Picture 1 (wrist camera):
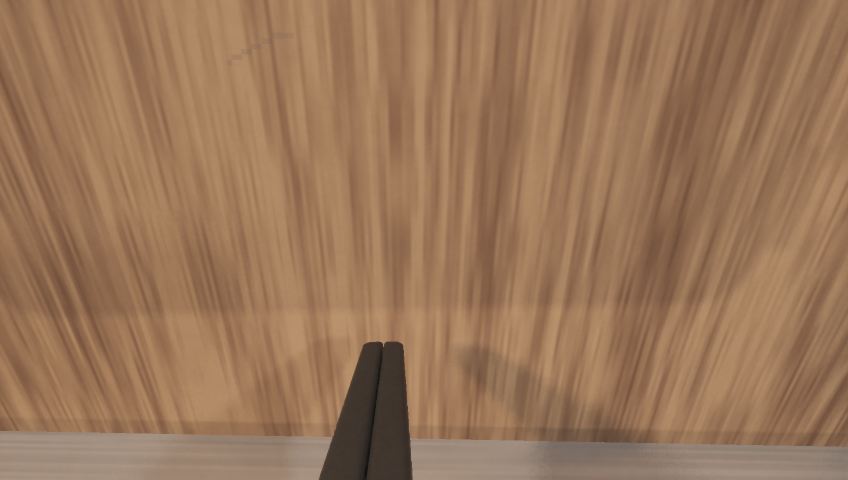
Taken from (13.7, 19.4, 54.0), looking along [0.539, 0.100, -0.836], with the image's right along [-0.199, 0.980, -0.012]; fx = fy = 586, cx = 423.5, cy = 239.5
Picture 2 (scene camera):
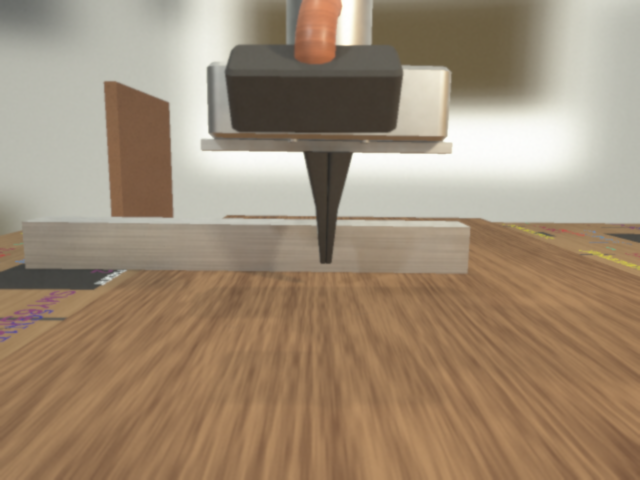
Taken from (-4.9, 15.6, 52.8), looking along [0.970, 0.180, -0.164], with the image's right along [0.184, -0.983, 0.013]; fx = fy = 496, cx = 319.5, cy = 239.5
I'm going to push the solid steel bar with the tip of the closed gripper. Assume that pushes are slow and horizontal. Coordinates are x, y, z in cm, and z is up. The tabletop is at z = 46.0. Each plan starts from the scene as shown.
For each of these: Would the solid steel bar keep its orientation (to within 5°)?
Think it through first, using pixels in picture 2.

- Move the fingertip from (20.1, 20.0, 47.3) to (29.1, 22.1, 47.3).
Center of mass: (249, 243)
Path: (325, 263) to (317, 235)
Looking along the push, its line passes 4.4 cm right of the center of mass.
Pushing on the right turns it counterclockwise.
Answer: No

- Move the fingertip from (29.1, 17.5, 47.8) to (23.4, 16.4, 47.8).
Center of mass: (249, 243)
Path: (383, 231) to (396, 246)
Looking along the push, its line passes 8.8 cm left of the center of mass.
Pushing on the left turns it clockwise.
Answer: No

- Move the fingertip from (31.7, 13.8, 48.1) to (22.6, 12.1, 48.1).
Center of mass: (249, 243)
Path: (436, 224) to (476, 246)
Looking along the push, its line passes 12.8 cm left of the center of mass.
Pushing on the left turns it clockwise.
Answer: No

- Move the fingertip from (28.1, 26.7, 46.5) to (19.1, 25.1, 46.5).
Center of mass: (249, 243)
Path: (250, 246) to (226, 277)
Looking along the push, its line passes 0.5 cm right of the center of mass.
Pushing on the right turns it counterclockwise.
Answer: No

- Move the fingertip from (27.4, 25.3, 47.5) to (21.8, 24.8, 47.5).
Center of mass: (249, 243)
Path: (267, 235) to (247, 250)
Looking along the push, its line passes 0.5 cm left of the center of mass.
Pushing on the left turns it clockwise.
Answer: No
